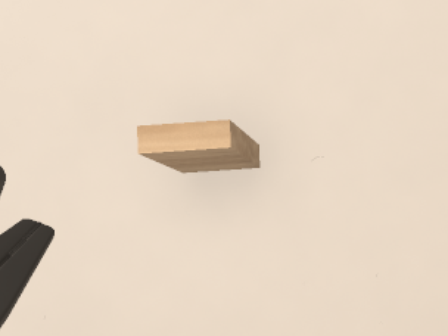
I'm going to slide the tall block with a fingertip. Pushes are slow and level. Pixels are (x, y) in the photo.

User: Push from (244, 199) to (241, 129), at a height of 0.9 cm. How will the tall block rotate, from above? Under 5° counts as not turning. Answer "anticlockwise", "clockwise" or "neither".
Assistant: anticlockwise

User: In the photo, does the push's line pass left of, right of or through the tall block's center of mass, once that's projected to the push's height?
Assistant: Right of it

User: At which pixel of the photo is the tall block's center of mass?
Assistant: (204, 148)
